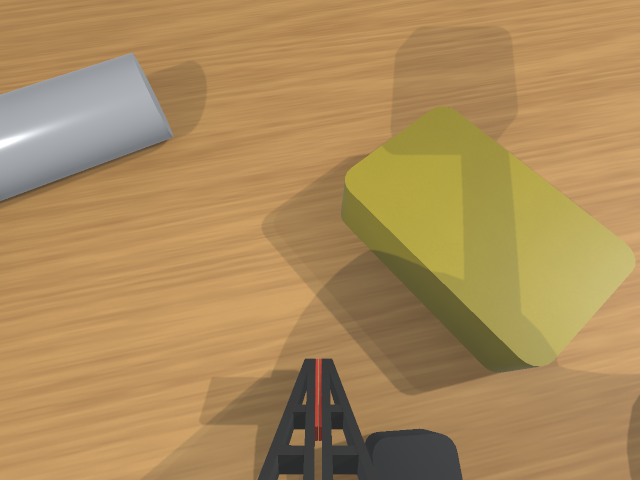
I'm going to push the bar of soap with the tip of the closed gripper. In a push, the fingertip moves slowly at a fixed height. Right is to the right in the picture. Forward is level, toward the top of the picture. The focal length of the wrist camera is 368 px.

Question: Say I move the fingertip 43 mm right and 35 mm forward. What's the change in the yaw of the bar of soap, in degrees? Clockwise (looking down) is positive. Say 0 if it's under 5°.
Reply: 0

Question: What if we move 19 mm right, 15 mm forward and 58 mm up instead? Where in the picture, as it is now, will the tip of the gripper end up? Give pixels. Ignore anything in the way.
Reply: (413, 258)

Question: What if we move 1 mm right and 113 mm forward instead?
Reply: (320, 101)
